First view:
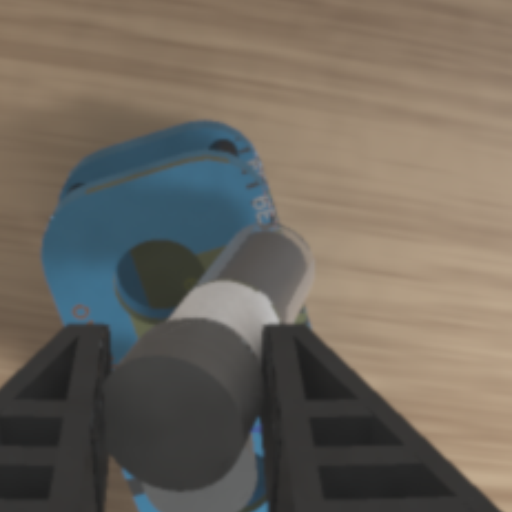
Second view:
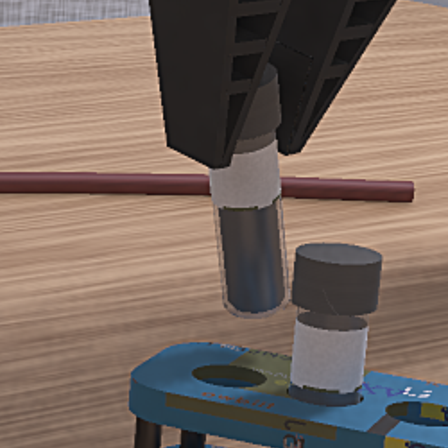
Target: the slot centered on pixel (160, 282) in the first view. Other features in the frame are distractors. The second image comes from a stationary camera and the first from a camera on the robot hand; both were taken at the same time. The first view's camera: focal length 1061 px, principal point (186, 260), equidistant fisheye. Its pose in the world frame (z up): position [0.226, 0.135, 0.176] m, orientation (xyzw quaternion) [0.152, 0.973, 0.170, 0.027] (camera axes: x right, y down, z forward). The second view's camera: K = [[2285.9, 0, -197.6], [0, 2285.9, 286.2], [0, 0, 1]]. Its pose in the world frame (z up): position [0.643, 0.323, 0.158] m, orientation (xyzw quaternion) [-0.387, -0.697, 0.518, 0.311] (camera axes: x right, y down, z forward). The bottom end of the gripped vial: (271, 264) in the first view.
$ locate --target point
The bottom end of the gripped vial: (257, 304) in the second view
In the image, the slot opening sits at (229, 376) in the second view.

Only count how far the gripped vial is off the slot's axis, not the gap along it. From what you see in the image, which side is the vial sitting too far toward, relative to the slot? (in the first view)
The right
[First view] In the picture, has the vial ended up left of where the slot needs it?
No
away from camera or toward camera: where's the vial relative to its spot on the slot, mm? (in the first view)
toward camera, 5.4 mm
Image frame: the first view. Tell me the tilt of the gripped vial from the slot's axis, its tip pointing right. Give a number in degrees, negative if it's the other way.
17
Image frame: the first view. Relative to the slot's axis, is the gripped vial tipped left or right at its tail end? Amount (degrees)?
17° left
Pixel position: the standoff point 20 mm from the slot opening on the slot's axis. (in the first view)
(156, 337)
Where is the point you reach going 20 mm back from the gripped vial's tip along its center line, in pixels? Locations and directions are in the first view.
(236, 318)
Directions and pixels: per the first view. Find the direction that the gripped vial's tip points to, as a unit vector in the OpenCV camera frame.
[0.28, -0.33, 0.90]
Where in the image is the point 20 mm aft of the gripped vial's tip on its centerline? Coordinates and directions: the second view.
(247, 212)
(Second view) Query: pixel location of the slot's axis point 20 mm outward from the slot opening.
(238, 273)
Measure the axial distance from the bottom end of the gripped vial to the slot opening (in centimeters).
0.98
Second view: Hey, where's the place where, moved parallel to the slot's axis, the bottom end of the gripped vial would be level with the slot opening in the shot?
(252, 352)
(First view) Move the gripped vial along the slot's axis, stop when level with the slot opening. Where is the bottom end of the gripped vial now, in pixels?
(266, 241)
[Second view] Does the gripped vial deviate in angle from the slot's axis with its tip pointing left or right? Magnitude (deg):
9° right
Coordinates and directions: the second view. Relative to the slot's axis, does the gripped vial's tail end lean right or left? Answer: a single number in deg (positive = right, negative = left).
-9
